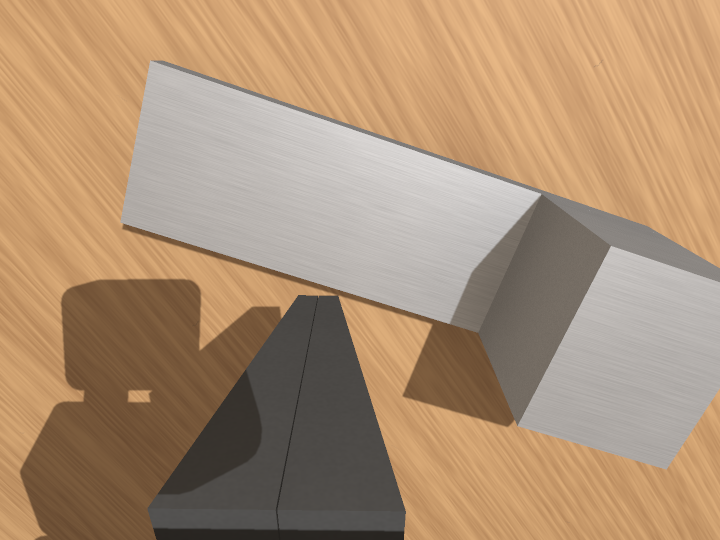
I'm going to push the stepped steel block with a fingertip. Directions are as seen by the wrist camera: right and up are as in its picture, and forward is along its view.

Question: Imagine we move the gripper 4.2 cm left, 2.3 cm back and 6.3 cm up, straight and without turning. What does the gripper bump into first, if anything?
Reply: Nothing

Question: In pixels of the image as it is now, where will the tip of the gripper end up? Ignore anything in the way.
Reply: (95, 6)

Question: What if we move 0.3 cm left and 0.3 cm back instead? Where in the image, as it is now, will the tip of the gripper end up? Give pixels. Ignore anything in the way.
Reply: (304, 318)

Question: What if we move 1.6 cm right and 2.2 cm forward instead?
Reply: (381, 310)

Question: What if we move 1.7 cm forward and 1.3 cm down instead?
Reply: (324, 358)
